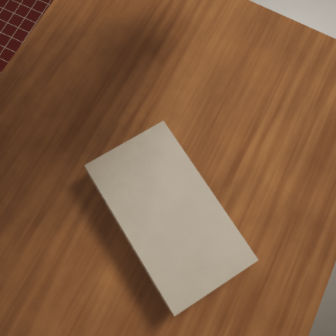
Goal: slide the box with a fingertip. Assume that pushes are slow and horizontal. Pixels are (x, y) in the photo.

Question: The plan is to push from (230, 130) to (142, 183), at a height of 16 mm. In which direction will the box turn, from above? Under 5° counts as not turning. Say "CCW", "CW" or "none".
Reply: CCW
